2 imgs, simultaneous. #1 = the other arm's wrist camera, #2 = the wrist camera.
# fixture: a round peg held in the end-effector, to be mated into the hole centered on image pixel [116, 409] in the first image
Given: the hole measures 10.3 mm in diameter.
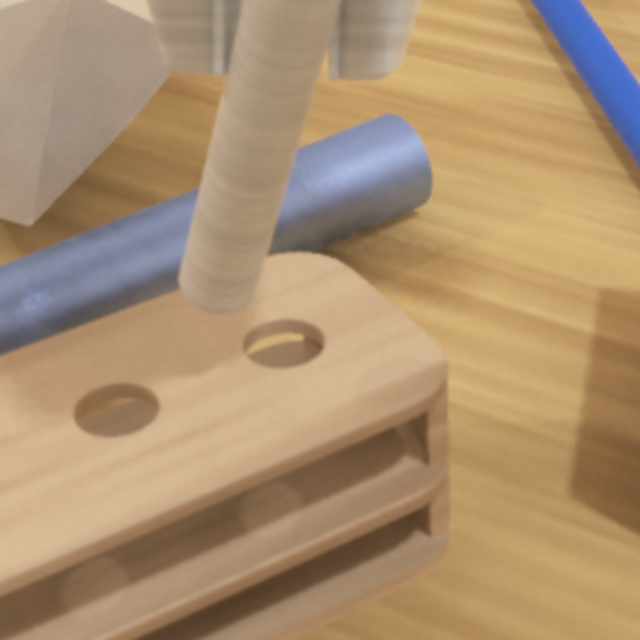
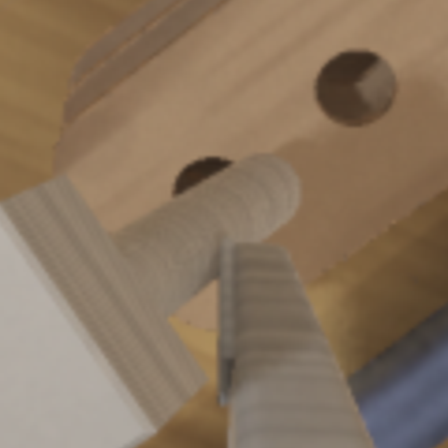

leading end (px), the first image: (217, 283)
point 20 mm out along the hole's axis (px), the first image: (95, 270)
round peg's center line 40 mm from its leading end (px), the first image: (282, 39)
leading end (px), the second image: (263, 190)
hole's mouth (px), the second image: (355, 88)
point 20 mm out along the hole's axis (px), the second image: (373, 153)
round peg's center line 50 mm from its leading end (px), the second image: (120, 288)
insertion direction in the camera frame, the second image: [0.01, -0.44, 0.90]
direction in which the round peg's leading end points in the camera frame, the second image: [0.30, -0.18, 0.94]
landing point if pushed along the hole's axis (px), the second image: (259, 145)
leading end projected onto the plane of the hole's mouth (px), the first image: (227, 374)
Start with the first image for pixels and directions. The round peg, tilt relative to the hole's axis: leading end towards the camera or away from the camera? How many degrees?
away, 19°
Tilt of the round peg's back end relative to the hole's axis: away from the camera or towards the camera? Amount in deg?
towards, 19°
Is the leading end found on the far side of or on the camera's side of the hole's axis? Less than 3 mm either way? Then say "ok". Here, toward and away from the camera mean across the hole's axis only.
far side
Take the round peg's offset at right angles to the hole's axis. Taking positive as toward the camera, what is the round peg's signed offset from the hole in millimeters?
-4 mm
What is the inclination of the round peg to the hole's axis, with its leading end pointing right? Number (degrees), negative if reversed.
-12
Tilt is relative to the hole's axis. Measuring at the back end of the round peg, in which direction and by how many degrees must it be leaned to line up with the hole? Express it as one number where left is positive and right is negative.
+12°
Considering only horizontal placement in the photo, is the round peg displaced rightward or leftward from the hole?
It's displaced rightward.
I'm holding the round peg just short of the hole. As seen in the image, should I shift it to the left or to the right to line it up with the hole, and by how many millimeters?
To the left, 14 mm
